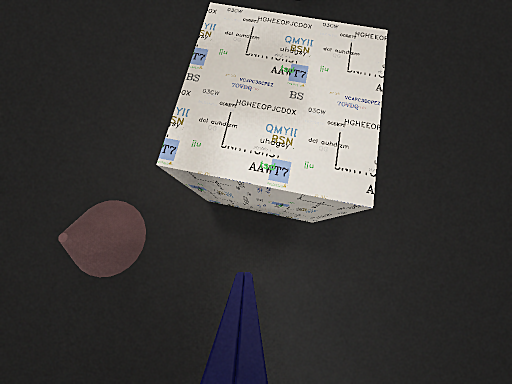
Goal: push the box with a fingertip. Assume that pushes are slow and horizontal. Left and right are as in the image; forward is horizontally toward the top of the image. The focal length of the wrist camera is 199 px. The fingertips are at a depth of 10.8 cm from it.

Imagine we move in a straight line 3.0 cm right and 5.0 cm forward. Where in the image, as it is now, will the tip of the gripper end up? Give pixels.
(294, 186)

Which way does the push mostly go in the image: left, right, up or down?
up

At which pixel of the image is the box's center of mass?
(273, 138)

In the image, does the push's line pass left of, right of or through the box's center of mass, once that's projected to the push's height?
Right of it

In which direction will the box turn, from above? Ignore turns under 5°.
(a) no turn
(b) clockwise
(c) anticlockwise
c

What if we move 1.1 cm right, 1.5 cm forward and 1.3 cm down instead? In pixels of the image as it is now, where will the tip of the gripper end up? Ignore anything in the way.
(263, 245)

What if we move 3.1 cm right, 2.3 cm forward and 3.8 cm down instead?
(288, 233)
